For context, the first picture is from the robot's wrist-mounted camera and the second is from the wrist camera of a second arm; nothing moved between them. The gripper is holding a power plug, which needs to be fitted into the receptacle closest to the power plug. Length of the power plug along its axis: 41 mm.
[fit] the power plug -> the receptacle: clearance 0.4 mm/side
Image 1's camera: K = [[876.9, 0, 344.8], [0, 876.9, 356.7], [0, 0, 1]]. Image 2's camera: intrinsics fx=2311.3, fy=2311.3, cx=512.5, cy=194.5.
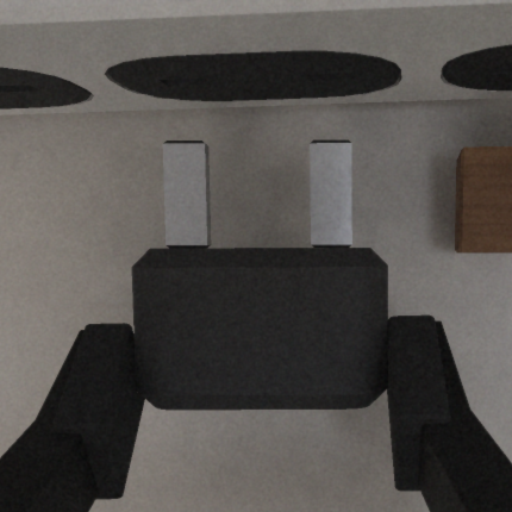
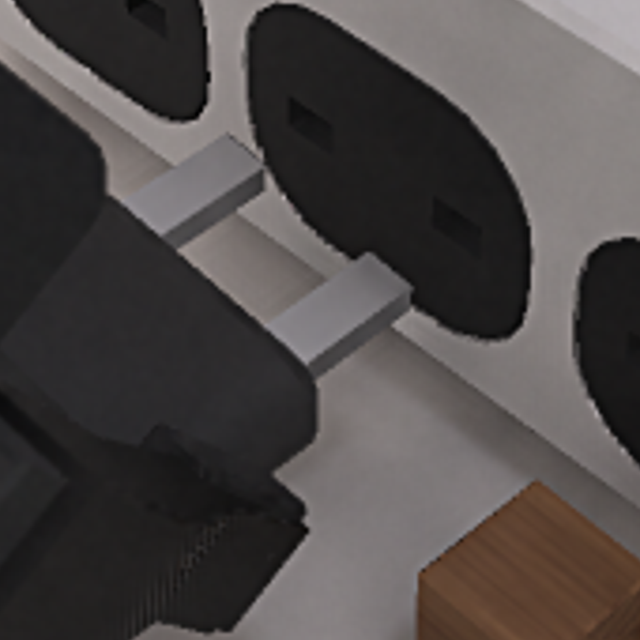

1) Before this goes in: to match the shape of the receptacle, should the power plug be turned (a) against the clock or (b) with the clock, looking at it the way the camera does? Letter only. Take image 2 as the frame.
a
